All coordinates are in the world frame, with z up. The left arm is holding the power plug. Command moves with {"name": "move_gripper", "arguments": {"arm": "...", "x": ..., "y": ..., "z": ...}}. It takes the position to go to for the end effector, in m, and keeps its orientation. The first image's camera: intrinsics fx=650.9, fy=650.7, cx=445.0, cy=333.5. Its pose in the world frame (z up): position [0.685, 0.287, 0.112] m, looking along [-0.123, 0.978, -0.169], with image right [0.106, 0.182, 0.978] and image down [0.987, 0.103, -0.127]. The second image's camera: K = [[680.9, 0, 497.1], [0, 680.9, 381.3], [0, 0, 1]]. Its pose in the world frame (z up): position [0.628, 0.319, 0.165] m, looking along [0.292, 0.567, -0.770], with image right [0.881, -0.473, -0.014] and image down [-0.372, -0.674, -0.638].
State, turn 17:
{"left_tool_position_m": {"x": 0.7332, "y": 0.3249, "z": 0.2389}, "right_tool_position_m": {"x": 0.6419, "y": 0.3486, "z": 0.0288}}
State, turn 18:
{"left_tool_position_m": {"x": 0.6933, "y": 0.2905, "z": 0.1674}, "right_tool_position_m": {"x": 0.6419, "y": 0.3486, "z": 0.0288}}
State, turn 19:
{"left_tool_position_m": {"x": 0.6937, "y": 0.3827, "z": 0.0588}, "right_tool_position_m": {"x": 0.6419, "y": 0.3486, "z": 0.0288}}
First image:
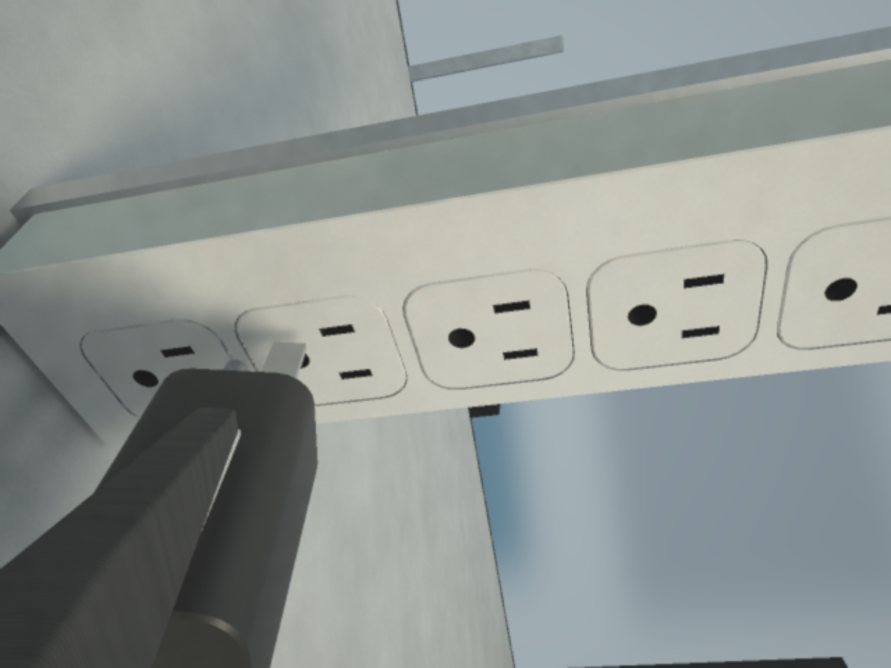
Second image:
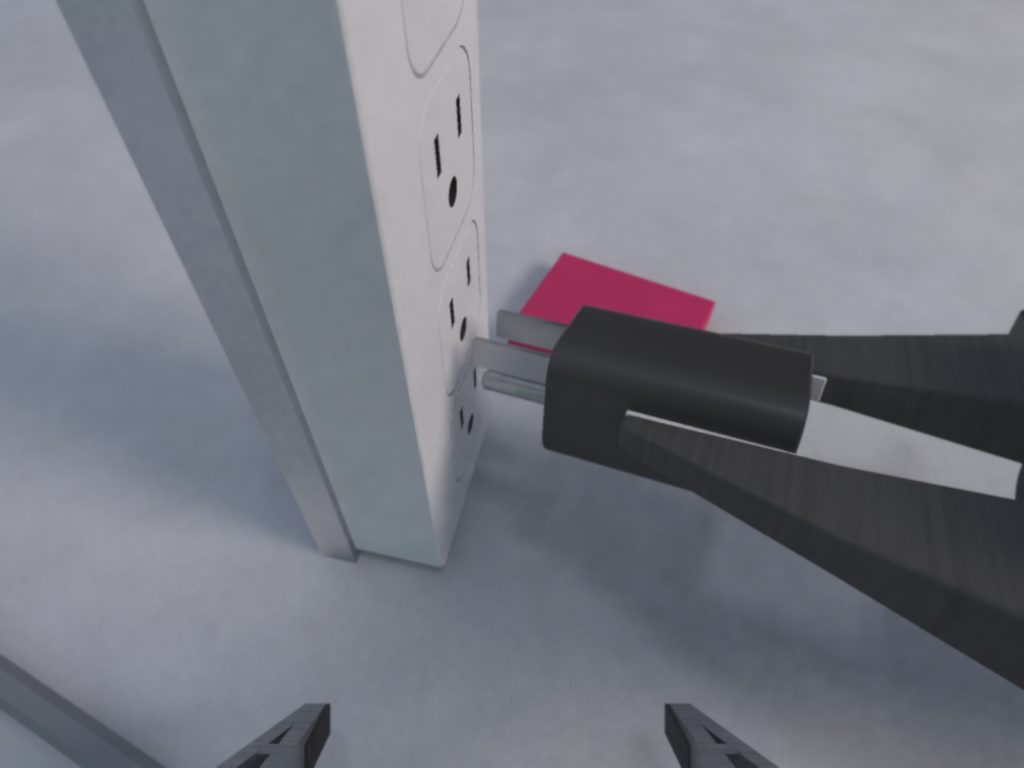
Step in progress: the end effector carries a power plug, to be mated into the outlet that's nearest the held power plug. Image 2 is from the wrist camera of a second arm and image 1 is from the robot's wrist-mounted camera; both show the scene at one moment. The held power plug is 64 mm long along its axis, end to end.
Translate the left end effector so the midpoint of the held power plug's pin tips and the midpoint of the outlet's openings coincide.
{"name": "move_gripper", "arguments": {"arm": "left", "x": 0.6917, "y": 0.3889, "z": 0.0686}}
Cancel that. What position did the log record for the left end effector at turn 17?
{"x": 0.7332, "y": 0.3249, "z": 0.2389}
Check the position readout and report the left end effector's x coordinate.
0.6937 m
